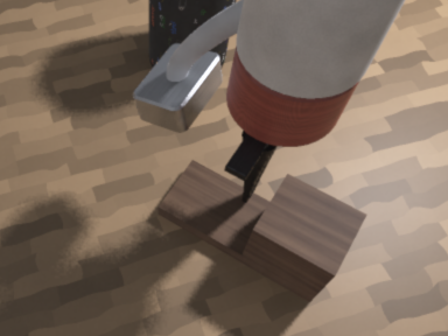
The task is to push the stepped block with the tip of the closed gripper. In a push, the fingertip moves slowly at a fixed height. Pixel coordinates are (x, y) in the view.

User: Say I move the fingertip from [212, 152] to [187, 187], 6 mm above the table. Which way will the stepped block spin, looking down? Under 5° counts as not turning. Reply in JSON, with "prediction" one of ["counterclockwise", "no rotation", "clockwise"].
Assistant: {"prediction": "counterclockwise"}
